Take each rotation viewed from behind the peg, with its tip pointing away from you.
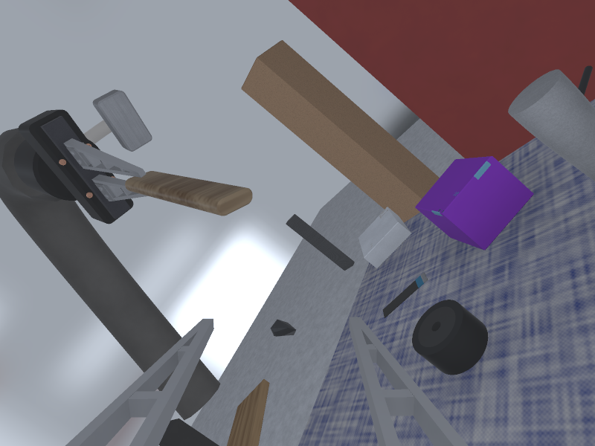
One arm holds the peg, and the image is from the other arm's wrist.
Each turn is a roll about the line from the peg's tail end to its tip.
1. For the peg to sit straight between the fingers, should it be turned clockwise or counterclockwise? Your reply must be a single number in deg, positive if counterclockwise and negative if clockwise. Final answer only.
-16.2

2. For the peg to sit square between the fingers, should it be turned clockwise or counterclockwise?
Clockwise
